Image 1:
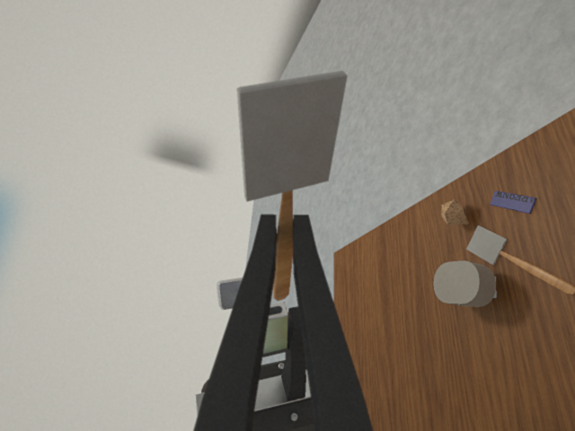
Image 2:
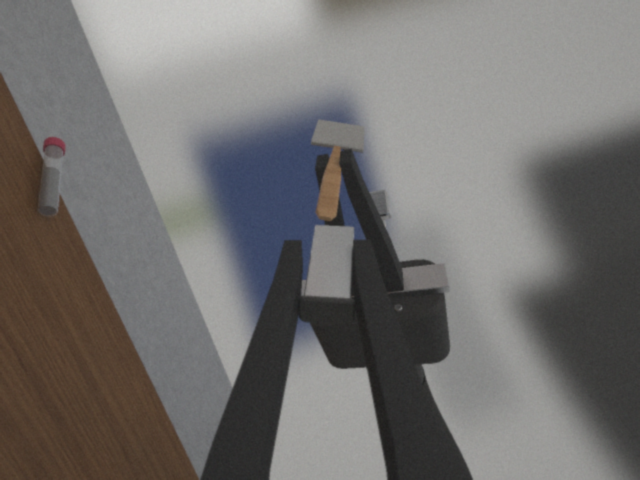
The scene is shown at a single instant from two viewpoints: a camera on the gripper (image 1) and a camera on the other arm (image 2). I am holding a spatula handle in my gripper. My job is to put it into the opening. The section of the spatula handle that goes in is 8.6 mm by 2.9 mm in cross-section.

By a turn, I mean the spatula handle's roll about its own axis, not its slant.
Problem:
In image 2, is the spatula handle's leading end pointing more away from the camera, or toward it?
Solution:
toward
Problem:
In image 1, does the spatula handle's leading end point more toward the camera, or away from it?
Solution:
away
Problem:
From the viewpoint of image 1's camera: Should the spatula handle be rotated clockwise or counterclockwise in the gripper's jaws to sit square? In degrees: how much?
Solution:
22° clockwise
